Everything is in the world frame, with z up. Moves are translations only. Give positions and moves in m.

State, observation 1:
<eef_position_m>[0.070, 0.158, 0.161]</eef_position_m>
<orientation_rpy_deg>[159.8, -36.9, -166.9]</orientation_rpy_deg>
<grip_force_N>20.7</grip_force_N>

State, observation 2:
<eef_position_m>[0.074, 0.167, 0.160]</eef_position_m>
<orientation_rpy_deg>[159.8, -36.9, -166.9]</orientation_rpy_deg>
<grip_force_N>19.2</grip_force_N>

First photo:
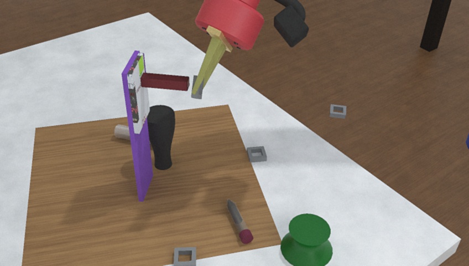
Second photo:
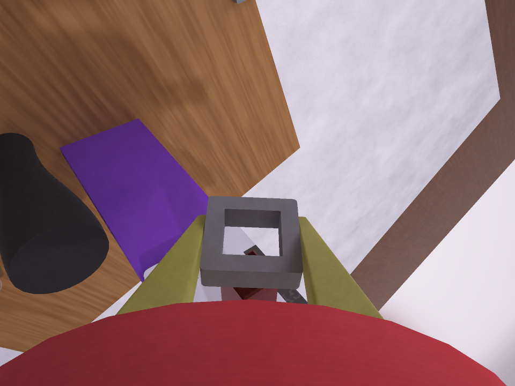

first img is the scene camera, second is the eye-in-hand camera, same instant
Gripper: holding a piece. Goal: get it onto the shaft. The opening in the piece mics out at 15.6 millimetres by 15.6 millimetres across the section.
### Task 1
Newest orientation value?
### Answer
[159.8, -36.9, -166.9]
